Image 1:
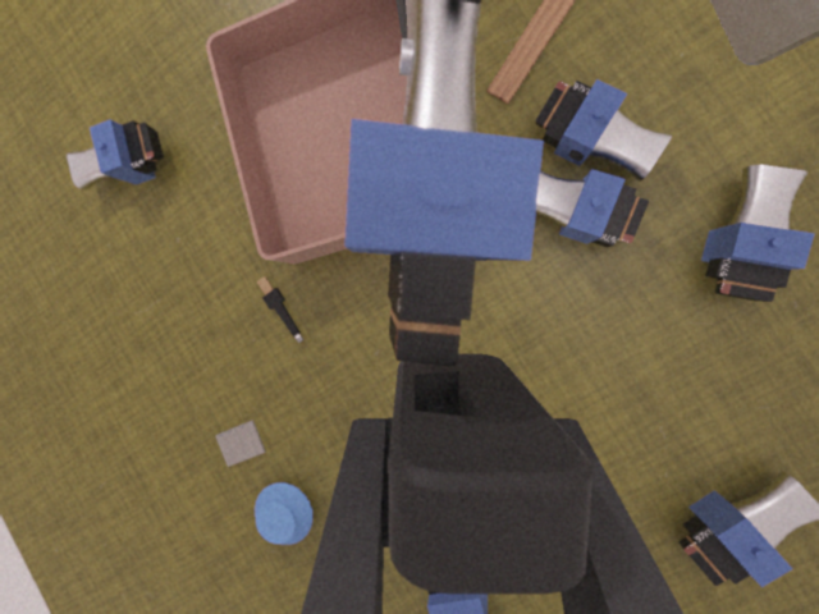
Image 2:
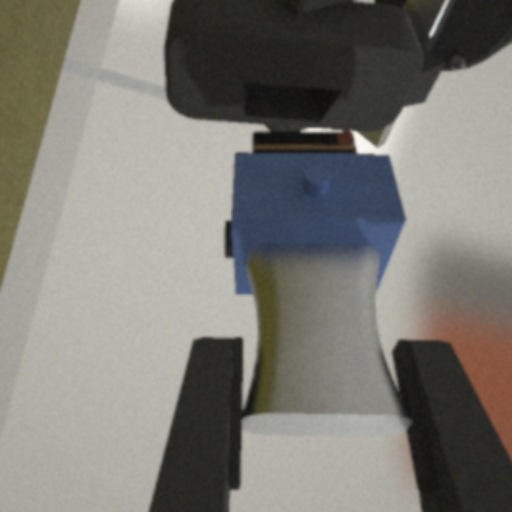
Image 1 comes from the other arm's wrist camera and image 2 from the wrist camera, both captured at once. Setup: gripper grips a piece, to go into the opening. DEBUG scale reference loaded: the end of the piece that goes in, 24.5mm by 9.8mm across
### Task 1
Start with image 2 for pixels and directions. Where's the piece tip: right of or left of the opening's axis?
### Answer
Right
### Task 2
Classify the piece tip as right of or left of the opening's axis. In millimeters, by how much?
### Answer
Right, 3 mm
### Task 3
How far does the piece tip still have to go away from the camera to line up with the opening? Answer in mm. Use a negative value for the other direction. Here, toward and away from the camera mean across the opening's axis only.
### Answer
-6
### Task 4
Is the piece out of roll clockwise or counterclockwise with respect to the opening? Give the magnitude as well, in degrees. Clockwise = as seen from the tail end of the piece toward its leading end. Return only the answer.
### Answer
Counterclockwise, 6 degrees
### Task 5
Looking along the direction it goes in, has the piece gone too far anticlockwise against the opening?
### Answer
Yes
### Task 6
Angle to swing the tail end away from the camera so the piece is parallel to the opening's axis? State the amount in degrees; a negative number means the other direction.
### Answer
+4
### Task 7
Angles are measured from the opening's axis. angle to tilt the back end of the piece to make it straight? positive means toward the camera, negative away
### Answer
-4°
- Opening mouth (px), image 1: [440, 390]
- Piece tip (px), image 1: [417, 349]
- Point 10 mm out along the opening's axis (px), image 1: [441, 342]
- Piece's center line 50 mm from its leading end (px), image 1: [437, 71]
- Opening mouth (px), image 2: [286, 103]
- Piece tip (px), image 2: [301, 145]
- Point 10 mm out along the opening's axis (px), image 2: [288, 130]
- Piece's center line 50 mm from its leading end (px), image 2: [316, 329]
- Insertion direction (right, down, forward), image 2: [-0.01, -0.82, 0.58]
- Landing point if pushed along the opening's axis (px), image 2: [298, 118]
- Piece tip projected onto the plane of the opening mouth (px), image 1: [416, 397]
